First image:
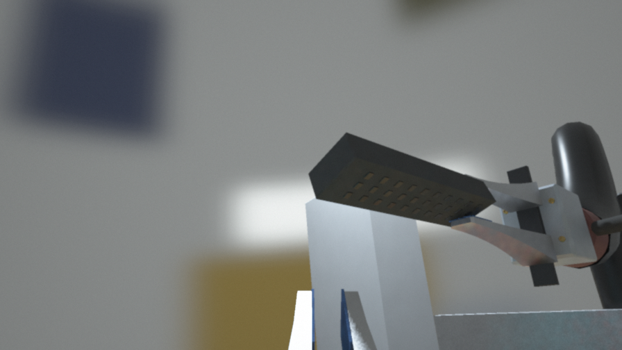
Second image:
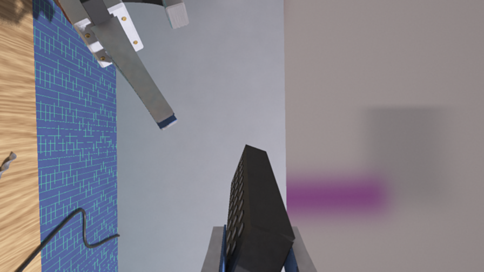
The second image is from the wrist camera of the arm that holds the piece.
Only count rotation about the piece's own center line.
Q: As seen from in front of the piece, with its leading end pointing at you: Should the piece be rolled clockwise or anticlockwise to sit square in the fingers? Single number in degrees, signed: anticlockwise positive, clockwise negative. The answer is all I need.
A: -20

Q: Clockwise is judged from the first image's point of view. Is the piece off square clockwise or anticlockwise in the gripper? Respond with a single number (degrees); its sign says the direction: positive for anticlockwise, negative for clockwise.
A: 20
